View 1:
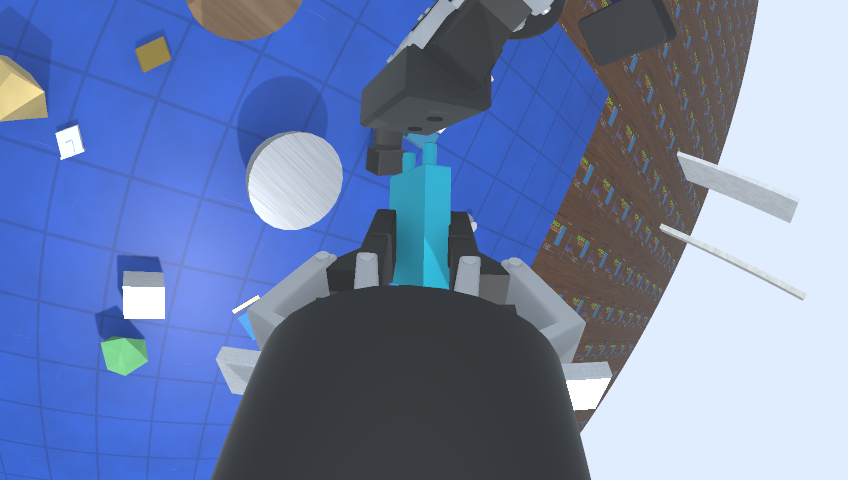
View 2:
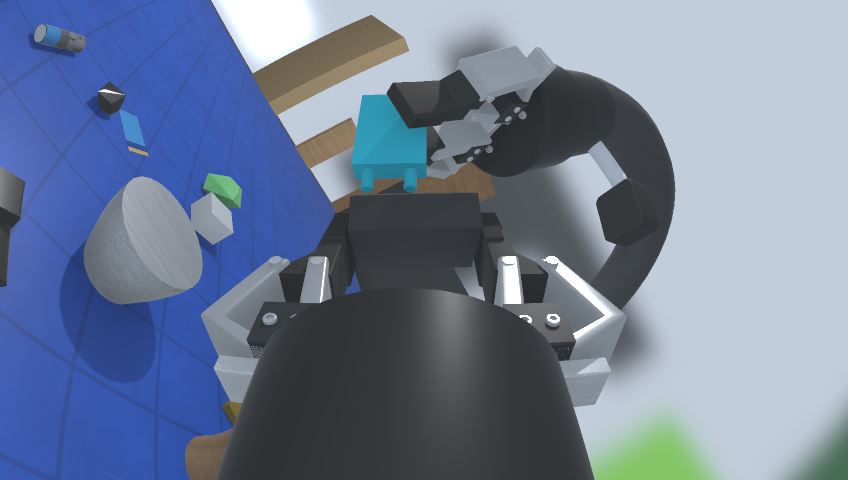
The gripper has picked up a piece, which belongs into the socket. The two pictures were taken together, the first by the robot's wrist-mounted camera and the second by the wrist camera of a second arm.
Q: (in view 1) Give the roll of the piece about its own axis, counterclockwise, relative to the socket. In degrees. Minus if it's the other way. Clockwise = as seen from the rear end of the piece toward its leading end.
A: -2
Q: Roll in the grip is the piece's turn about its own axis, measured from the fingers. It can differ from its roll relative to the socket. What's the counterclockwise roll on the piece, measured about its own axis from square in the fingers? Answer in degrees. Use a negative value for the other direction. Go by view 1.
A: -29
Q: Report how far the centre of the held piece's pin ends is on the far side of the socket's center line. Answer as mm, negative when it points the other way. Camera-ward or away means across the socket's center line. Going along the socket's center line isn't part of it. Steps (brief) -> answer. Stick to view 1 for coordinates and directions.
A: View 1: leading end at (419, 148), socket at (424, 124)
View 2: leading end at (388, 189), socket at (399, 207)
Let g be the gap along the axis, d the offset away from view 1's camera, and s the offset to the right in view 1
s ≈ -1.8 mm
In view 1 it looks 10.3 mm out along the axis: 0.96 g + 0.27 d = 10.3
In view 2 it looks -4.8 mm across the axis (right is positive): -0.91 d + 0.41 s = -4.8
Solving: g = 9.5 mm, d = 4.5 mm
Answer: +4.5
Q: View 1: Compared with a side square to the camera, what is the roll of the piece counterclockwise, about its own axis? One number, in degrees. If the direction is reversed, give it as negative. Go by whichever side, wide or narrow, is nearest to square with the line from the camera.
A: -28
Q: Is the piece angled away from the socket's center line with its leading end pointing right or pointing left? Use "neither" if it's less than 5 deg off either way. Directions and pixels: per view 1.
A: neither
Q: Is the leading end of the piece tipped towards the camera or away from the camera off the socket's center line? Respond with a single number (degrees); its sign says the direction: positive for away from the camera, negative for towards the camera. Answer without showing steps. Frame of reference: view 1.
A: +3
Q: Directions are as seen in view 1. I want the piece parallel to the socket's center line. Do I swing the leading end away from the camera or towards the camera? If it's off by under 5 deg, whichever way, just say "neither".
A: neither
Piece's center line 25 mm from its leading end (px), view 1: (417, 207)
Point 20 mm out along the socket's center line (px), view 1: (422, 171)
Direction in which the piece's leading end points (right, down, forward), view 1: [0.02, -1.00, 0.03]
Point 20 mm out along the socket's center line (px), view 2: (399, 170)
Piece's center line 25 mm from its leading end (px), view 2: (391, 147)
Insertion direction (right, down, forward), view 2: [0.05, 0.87, -0.49]
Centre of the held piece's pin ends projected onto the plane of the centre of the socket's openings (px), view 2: (388, 207)
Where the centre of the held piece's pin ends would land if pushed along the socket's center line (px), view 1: (419, 126)
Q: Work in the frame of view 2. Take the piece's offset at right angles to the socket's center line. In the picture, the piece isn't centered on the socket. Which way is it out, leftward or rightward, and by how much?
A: Leftward, 4.8 mm
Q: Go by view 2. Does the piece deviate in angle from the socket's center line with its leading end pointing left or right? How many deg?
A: 3 deg left
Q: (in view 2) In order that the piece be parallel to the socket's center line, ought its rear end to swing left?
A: Yes
